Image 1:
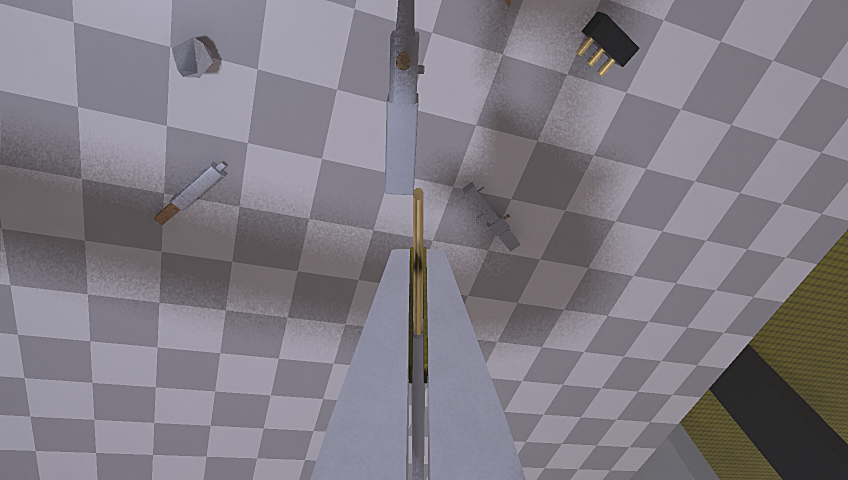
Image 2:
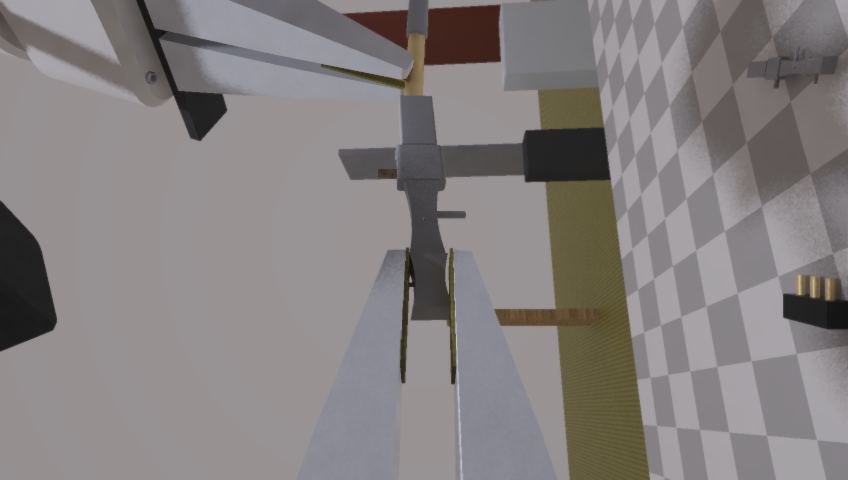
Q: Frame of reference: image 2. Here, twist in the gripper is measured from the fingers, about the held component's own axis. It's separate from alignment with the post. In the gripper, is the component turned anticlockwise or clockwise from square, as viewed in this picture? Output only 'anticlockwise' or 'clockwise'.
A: clockwise

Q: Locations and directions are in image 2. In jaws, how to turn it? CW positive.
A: -5°

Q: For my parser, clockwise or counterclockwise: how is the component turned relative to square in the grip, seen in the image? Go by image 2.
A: clockwise

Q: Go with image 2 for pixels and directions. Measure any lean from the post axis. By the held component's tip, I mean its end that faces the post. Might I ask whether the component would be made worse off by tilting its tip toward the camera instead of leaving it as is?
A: Yes

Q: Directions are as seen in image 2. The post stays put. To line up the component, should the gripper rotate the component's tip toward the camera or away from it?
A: Rotate the tip 3° away from the camera.

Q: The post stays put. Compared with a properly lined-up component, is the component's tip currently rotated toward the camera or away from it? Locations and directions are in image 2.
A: The tip is rotated 3° toward the camera.

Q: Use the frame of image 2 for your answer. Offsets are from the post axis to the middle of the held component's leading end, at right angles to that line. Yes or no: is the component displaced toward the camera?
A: Yes

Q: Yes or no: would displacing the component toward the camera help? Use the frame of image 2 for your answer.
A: No

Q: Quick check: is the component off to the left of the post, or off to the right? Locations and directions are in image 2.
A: It's off to the right.

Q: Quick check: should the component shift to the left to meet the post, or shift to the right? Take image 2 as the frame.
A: It should shift to the left.

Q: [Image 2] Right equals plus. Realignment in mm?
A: -0.7 mm

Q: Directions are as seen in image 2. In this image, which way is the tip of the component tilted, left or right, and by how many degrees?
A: Left, 5 degrees

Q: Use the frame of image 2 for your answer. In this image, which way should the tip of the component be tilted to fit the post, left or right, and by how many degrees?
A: Right, 5 degrees
